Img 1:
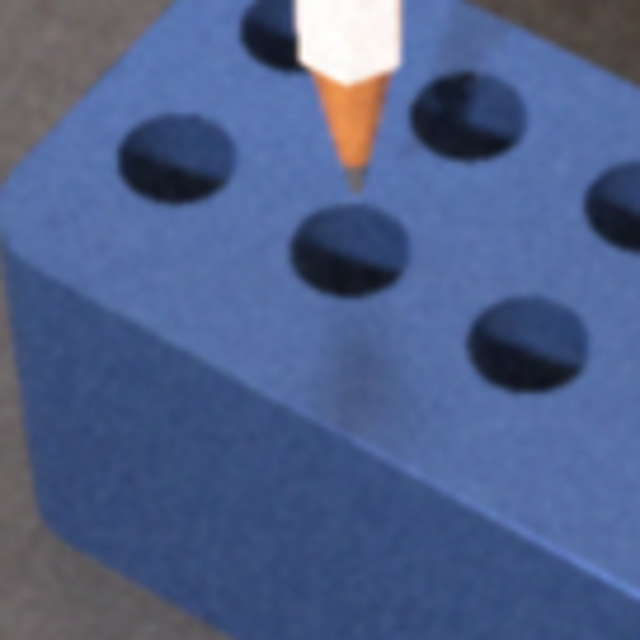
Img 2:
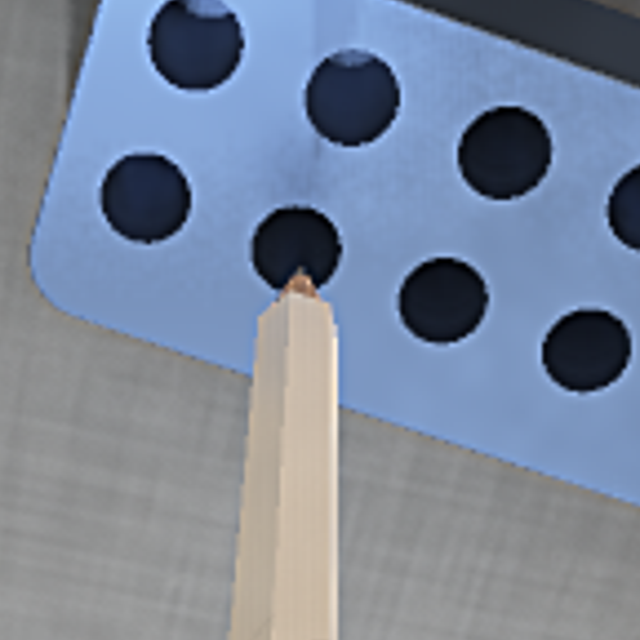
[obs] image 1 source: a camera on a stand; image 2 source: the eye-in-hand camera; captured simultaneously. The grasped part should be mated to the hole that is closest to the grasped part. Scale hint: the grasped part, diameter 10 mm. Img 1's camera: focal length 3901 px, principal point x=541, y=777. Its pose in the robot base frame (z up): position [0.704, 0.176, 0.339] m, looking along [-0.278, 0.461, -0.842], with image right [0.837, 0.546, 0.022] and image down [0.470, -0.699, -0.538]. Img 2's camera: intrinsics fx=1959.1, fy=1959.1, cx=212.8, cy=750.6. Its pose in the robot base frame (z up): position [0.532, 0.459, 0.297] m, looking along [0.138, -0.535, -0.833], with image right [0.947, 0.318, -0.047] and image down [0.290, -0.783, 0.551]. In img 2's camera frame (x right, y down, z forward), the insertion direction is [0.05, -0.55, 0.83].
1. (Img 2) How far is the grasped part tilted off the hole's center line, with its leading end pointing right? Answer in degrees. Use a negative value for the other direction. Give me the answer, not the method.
0

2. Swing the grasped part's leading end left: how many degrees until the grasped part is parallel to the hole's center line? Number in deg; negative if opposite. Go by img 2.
0

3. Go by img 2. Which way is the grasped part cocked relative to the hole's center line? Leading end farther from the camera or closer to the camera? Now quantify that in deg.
0 degrees
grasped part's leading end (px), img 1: x=356, y=190
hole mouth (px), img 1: x=350, y=250
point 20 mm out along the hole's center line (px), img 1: x=346, y=109
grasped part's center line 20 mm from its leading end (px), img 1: x=351, y=42
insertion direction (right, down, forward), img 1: [-0.02, 0.54, 0.84]
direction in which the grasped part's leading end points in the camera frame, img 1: [-0.02, 0.54, 0.84]
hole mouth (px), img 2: x=295, y=250
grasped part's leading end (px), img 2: x=300, y=272
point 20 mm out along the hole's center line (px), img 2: x=294, y=305
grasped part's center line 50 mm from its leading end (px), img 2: x=293, y=434
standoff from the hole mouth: 8.8 mm
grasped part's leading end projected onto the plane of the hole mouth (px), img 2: x=301, y=249
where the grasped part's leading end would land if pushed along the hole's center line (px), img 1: x=357, y=250
